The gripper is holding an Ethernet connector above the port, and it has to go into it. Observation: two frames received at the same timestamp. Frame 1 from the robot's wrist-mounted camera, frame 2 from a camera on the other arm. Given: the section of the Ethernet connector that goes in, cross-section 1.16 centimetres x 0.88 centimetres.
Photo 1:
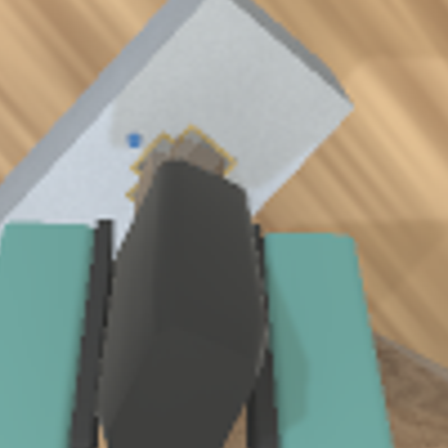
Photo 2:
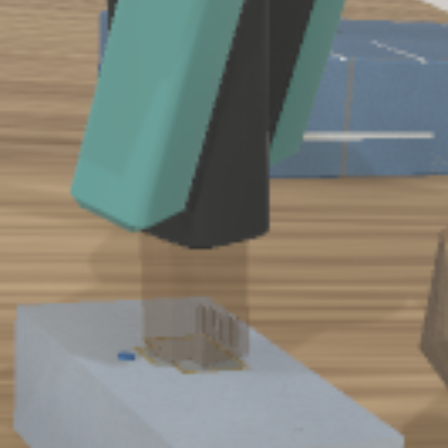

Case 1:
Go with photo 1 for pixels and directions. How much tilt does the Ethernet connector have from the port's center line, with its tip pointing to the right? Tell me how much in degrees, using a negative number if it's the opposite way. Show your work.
Tip at (181, 181)
50 mm back along its center line: (181, 398)
If it were straight, that would be at (221, 423)
The difference has a component of 35.7 px to the left
At about 11.26 px/mm, that's 35.7 / 11.26 = 3.2 mm
Its back end leans asin(3.2 / 50) = 4° that way, so its tip points to the right
So: 4

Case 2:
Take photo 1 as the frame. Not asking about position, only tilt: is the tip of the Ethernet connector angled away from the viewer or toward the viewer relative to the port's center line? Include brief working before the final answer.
If it were straight, the Ethernet connector would be seen about 25° from end-on
It's seen about 22° from end-on
Its back end leans 25 - 22 = 3° toward the viewer, so its tip points away from the viewer
So: Away

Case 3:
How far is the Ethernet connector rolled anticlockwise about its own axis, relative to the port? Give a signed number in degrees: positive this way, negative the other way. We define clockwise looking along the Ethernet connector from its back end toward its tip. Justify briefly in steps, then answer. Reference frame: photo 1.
Across its tip, its midline runs from (152, 167) to (211, 194)
Matched to the port, that would run from (157, 160) to (206, 201)
So it's rolled about 17° anticlockwise
So: 17

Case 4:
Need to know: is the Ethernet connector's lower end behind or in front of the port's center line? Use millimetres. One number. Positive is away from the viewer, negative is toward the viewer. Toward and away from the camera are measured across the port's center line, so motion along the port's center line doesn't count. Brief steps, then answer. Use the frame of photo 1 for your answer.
Photo 1: tip at (181, 181), port at (181, 178)
Photo 2: tip at (196, 348), port at (195, 353)
Let g be the gap along the axis, d the offset away from photo 1's camera, and s the offset to the right in photo 1
s ≈ 0.0 mm
In photo 1 it looks 0.3 mm out along the axis: 0.42 g + 0.91 d = 0.3
In photo 2 it looks 0.6 mm out along the axis: 0.95 g - 0.08 d + 0.29 s = 0.6
Solving: g = 0.6 mm, d = 0.0 mm
So: 0.0
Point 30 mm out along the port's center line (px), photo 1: (201, 297)
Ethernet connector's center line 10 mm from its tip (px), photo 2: (194, 269)
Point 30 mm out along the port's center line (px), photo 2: (208, 105)
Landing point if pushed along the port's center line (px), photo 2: (195, 353)
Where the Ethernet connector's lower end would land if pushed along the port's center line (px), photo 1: (181, 179)
